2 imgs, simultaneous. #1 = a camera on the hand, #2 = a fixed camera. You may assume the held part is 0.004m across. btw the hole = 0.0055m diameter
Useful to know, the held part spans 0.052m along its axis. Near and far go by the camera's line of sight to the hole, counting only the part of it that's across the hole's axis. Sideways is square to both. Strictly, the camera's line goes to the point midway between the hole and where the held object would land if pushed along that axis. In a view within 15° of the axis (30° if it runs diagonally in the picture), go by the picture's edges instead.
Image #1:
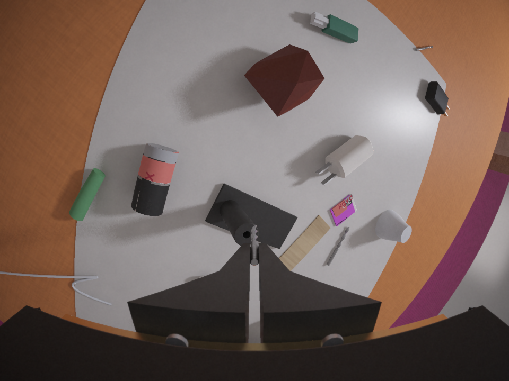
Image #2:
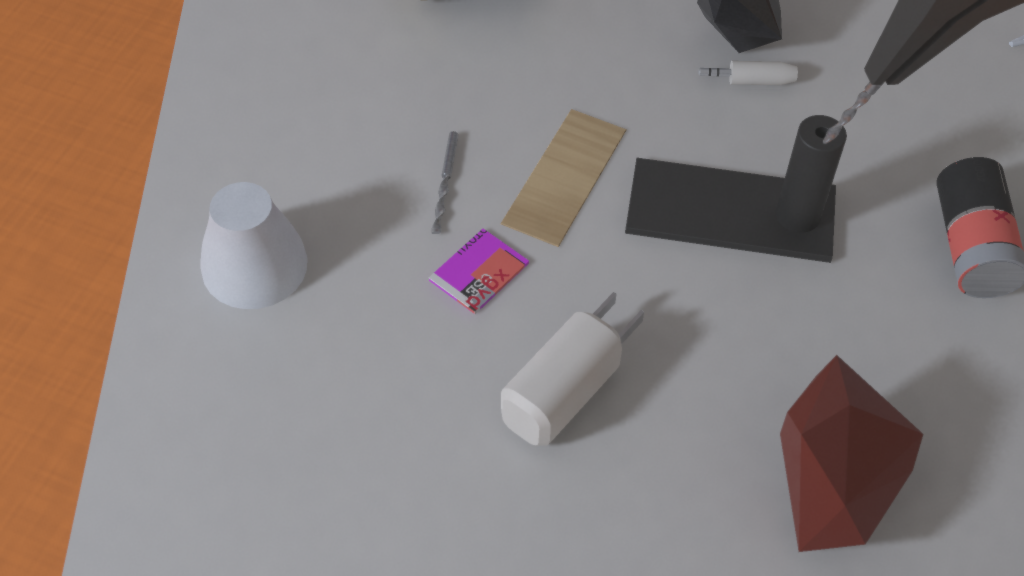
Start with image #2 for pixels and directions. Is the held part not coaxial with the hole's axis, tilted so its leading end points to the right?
no
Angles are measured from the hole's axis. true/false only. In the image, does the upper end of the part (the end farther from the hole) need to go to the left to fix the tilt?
true
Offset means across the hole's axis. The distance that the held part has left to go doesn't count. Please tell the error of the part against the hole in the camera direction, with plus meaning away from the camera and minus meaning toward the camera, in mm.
-8 mm
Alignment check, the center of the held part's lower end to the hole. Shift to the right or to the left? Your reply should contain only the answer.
left
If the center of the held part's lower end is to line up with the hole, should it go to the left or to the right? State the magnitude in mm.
2 mm left
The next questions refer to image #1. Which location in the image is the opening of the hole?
(246, 234)
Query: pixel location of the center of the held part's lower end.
(254, 227)
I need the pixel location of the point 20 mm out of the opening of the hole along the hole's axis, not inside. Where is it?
(256, 248)
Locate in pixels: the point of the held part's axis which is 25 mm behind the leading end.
(254, 241)
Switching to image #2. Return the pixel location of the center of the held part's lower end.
(825, 140)
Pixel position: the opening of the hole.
(822, 132)
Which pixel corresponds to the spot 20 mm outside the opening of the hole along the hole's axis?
(833, 95)
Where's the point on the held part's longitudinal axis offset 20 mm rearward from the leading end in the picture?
(855, 106)
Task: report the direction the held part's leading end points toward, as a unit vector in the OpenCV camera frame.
[-0.35, 0.52, 0.78]
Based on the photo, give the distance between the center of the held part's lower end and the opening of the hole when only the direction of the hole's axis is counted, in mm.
5
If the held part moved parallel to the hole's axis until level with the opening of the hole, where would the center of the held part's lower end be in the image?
(822, 150)
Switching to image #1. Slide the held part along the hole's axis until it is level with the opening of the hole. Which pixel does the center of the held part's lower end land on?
(251, 224)
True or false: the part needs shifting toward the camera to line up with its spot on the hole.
False
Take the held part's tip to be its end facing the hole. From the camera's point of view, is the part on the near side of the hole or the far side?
The near side.
